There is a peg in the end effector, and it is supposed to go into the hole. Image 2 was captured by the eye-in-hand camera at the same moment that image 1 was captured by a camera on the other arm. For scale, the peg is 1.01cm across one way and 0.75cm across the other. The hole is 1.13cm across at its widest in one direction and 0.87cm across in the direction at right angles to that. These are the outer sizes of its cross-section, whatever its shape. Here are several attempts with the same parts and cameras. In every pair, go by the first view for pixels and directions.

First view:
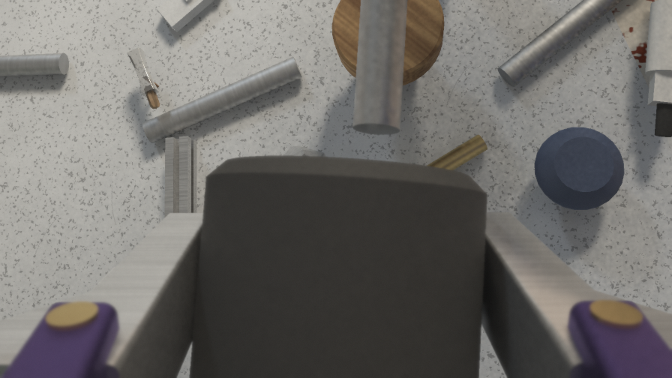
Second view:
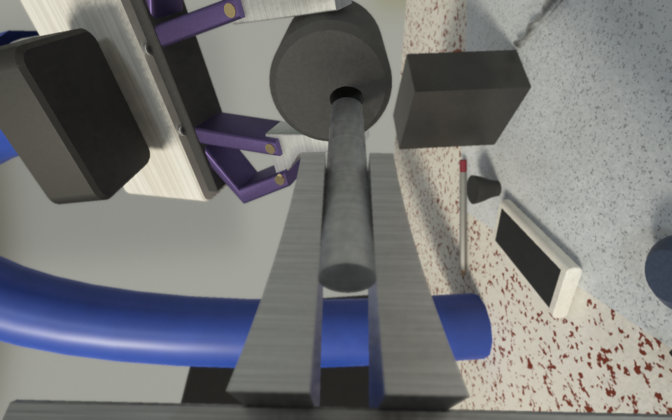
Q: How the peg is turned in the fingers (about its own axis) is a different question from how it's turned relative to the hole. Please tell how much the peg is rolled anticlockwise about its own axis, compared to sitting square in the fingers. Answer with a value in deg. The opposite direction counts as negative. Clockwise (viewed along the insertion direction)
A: 0

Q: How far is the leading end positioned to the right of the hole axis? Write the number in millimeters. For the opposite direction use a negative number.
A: 0

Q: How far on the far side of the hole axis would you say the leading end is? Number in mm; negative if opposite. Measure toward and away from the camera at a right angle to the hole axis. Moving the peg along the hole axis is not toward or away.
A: 0

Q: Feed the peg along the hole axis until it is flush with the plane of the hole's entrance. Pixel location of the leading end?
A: [373, 177]

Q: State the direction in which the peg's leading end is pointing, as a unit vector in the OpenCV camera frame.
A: [-0.07, 0.99, -0.08]

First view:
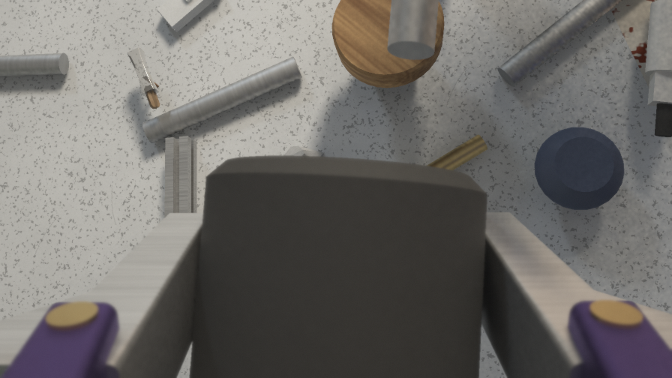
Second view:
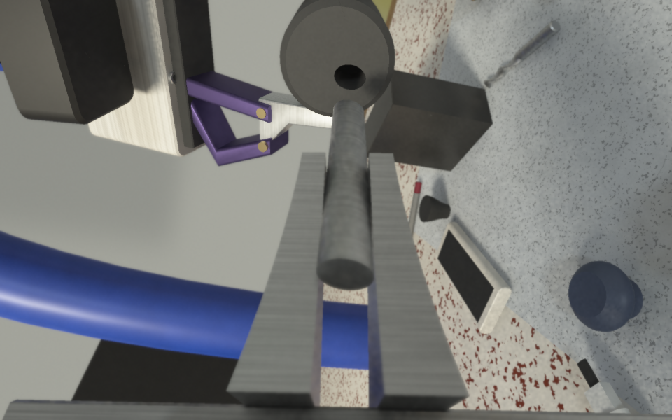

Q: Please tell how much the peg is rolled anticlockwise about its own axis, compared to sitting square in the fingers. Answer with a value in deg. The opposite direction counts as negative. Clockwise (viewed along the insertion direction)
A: -16

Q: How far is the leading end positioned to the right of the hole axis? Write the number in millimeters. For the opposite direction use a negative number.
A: 5

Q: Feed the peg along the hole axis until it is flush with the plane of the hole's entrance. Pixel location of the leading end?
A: [403, 178]

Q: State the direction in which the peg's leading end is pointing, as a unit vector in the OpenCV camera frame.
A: [-0.09, 0.99, -0.05]

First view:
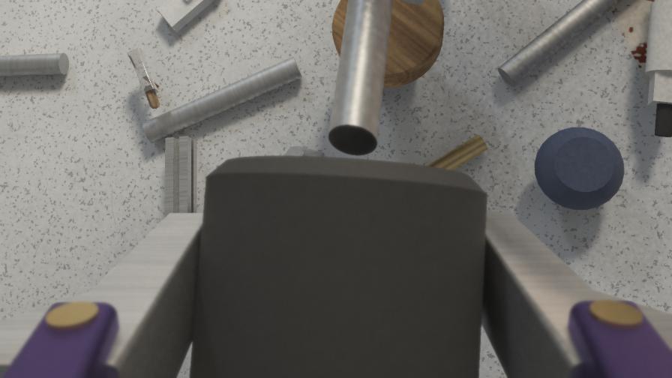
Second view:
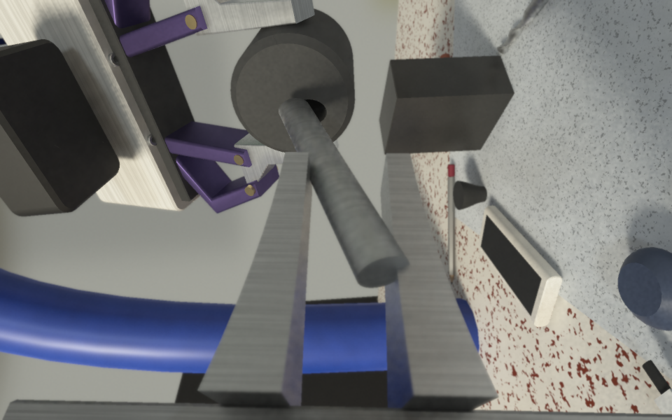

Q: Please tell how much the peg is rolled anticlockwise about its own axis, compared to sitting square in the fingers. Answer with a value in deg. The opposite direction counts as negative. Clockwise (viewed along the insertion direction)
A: 0

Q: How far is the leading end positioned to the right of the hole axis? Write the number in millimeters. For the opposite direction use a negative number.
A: -4

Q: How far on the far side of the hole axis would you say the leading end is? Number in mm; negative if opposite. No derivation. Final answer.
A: -4

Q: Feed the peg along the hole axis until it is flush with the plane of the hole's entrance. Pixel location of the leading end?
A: [350, 173]

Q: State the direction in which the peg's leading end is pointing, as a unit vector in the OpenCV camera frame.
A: [-0.13, 0.91, -0.38]

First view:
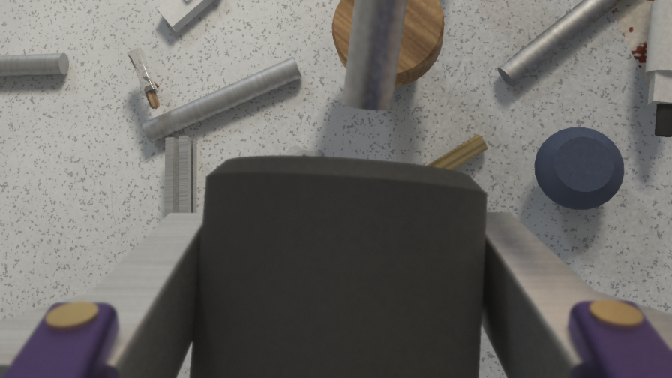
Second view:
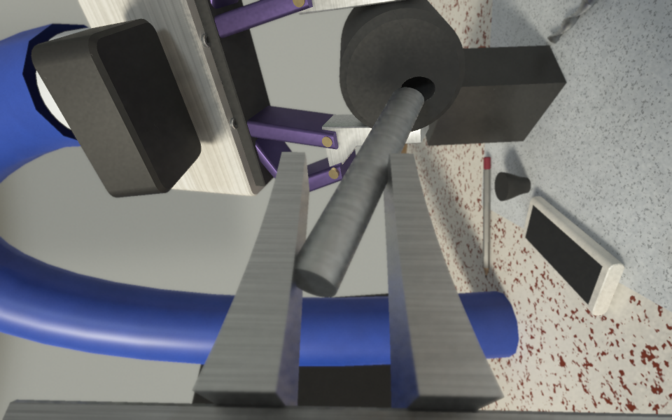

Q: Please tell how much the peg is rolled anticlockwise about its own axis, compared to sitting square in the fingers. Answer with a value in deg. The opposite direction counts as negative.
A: 1

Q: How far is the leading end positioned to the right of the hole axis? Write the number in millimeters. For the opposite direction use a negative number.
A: -2

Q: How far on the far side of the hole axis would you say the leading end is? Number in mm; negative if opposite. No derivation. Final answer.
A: -5

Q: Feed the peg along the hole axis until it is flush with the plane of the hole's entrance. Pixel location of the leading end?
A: [362, 173]

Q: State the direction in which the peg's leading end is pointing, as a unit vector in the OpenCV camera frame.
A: [-0.12, 0.95, 0.29]

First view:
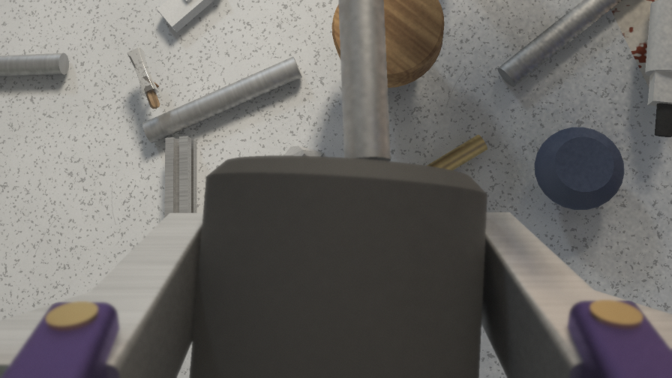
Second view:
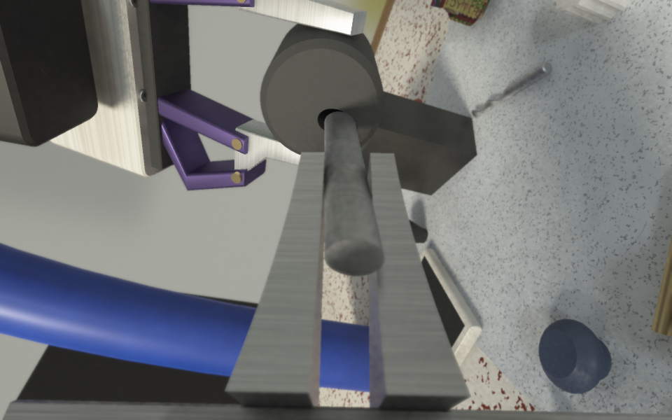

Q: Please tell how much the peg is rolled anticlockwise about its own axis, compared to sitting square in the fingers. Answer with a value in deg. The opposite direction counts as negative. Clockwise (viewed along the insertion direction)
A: -10

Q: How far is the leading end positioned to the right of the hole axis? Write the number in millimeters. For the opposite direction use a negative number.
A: -1

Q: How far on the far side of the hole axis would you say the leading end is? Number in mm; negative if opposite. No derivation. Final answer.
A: 2

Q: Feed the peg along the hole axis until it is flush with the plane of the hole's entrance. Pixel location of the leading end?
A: [366, 177]

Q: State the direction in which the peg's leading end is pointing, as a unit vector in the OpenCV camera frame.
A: [0.03, 0.99, -0.10]

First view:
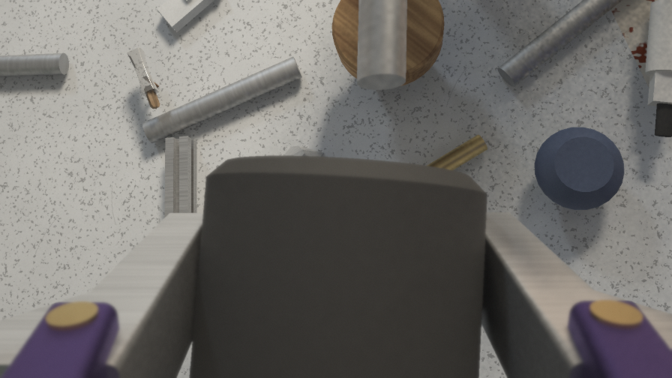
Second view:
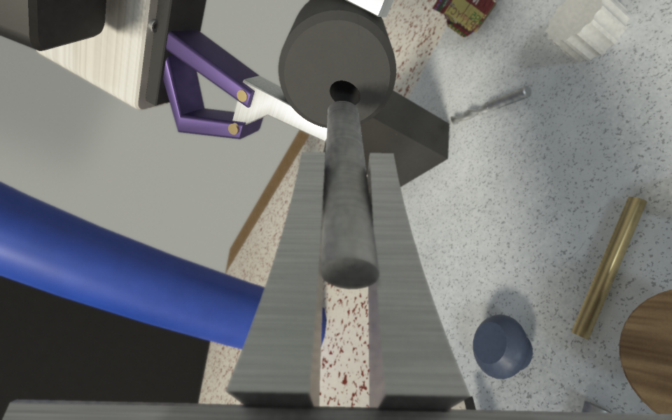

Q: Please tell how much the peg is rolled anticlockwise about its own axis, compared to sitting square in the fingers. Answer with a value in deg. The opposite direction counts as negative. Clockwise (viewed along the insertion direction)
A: -9

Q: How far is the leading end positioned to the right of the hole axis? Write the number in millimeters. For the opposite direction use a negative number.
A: 0

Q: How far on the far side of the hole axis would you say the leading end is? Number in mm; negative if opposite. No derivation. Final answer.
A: 0

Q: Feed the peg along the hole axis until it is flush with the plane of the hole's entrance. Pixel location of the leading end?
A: [375, 176]

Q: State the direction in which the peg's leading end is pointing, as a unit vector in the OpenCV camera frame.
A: [-0.03, 1.00, -0.09]
